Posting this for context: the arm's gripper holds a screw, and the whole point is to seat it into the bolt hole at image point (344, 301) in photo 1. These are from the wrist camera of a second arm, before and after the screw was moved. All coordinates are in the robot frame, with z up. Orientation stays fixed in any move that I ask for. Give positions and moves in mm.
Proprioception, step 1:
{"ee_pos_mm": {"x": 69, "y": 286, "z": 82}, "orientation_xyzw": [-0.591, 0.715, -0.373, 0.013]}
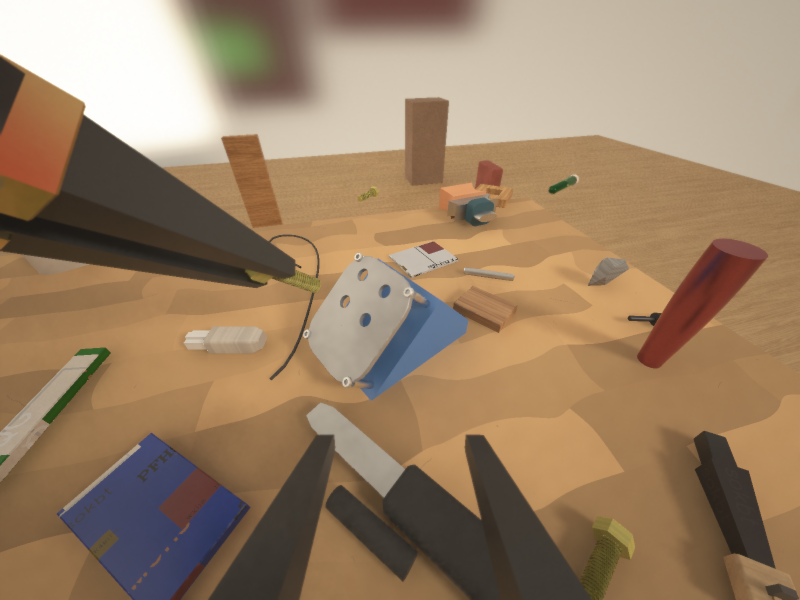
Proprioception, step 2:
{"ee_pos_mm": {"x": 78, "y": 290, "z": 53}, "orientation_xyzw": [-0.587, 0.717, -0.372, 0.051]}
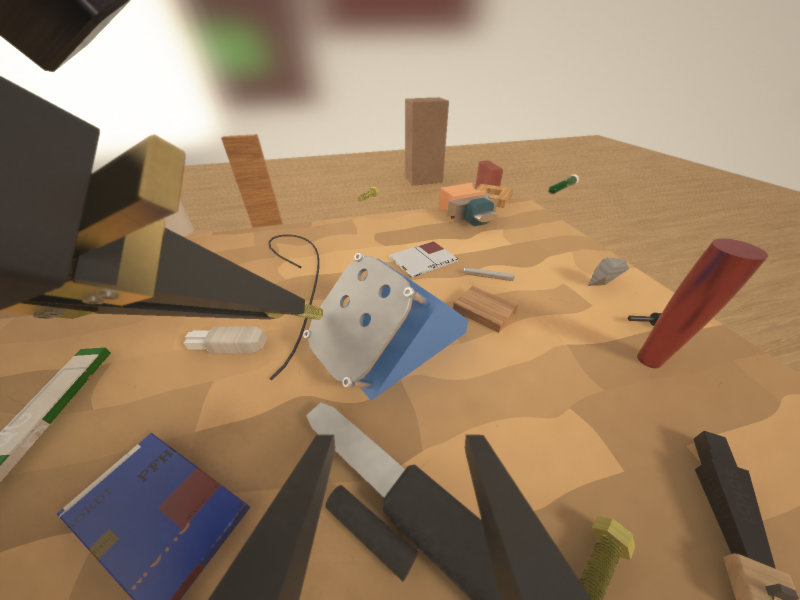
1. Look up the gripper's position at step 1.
{"x": 69, "y": 286, "z": 82}
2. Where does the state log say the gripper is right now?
{"x": 78, "y": 290, "z": 53}
